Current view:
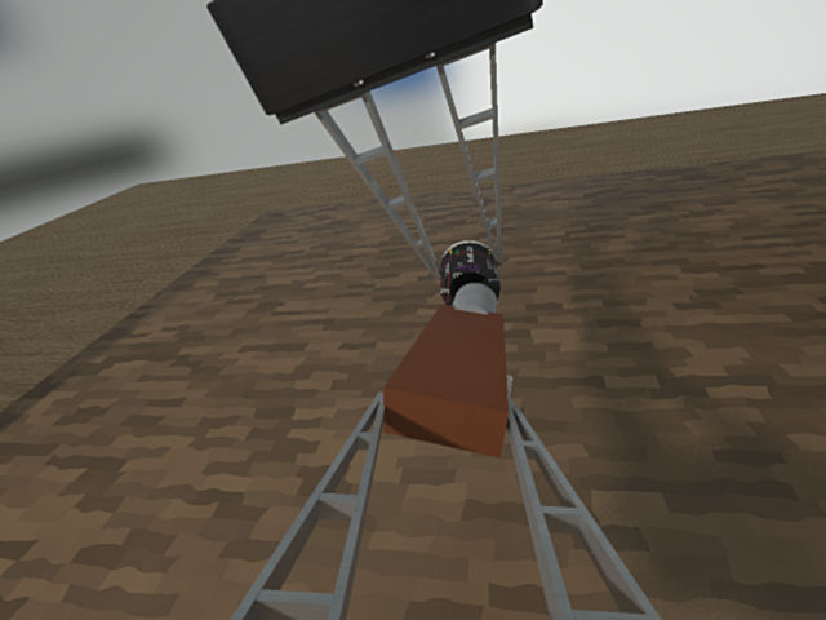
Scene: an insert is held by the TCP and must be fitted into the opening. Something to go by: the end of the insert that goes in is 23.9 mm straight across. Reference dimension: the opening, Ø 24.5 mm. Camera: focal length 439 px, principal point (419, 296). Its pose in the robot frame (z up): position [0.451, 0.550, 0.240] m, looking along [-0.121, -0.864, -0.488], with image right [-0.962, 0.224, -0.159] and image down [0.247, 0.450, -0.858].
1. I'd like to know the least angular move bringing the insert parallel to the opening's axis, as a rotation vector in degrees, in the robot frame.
[-6, 3, 10]

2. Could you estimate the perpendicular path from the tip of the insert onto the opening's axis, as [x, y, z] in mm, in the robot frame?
[3.2, -0.9, 0.8]

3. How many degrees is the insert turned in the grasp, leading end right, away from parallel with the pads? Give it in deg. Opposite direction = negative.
11

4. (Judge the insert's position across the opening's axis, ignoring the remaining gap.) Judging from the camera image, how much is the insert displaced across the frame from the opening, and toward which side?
3 mm toward the right

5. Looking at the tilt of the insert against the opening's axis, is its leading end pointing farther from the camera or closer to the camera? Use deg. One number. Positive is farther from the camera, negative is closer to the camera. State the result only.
6

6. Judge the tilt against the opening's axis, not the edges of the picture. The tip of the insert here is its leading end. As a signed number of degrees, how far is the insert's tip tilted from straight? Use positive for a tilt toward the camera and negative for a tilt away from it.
-6°

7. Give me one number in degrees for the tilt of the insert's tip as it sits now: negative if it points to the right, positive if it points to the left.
-11°

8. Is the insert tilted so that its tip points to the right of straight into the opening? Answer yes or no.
yes

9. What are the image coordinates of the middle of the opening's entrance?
(470, 290)

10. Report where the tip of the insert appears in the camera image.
(477, 298)

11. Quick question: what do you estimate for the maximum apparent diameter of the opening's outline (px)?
42

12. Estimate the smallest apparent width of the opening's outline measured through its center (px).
34

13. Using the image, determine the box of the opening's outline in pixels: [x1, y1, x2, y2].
[449, 272, 491, 307]

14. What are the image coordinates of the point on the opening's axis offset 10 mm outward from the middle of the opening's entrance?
(471, 300)

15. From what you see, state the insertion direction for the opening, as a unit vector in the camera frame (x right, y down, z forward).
[0.05, -0.57, 0.82]

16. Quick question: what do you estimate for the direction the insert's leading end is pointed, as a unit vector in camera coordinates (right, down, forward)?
[0.25, -0.48, 0.84]

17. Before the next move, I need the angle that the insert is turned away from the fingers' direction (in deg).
16

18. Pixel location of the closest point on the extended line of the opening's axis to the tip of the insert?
(471, 297)

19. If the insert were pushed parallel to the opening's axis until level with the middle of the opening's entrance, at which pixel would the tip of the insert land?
(476, 291)
